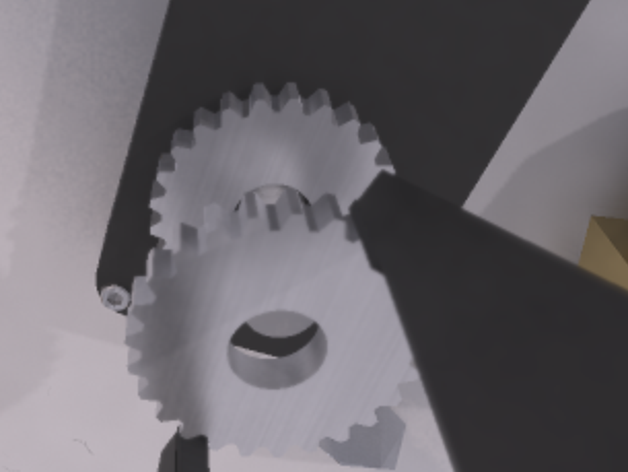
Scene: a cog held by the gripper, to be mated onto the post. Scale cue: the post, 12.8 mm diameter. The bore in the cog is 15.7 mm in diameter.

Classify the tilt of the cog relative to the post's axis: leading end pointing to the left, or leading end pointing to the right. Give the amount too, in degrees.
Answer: left, 3 degrees

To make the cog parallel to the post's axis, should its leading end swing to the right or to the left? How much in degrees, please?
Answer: right, 3 degrees

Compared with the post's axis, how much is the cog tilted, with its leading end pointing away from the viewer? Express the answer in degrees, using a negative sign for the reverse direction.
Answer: 0

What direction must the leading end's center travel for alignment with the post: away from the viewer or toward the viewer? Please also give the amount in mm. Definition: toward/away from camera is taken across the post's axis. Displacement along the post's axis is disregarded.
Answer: toward, 2 mm

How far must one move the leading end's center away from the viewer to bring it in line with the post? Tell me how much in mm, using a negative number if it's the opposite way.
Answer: -2
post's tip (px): x=280, y=306
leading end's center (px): x=272, y=321
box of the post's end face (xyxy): [241, 273, 320, 337]
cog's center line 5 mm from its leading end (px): x=275, y=340
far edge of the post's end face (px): x=283, y=337
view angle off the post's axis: 36 degrees
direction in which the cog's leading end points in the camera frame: [0.00, -0.64, 0.77]
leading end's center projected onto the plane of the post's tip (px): x=271, y=316
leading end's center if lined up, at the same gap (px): x=281, y=311
